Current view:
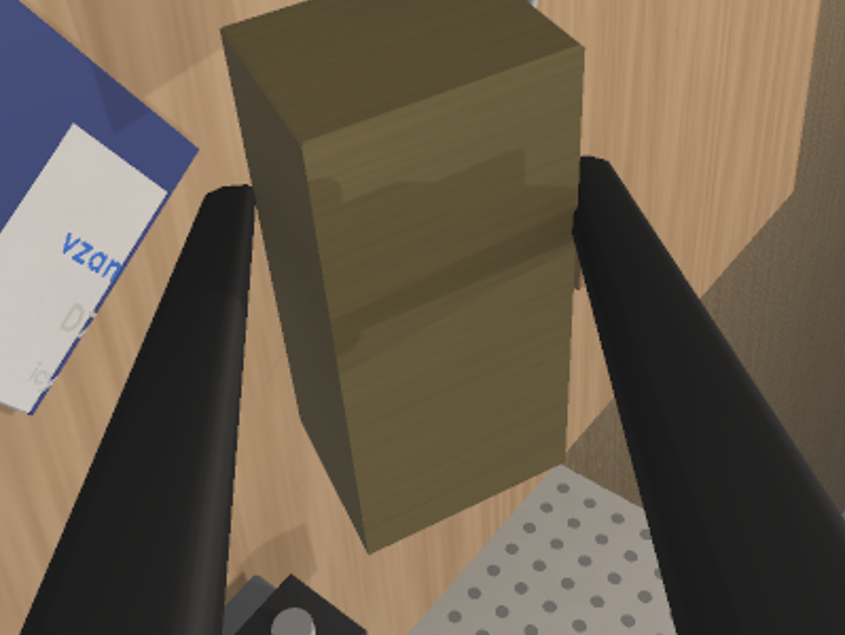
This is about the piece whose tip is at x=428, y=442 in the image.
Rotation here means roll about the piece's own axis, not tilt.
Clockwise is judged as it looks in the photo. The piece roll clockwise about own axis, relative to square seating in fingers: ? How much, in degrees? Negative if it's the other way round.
-23
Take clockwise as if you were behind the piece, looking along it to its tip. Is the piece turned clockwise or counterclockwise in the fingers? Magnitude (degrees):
23 degrees counterclockwise
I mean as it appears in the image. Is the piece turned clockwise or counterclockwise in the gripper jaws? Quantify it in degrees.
23 degrees counterclockwise
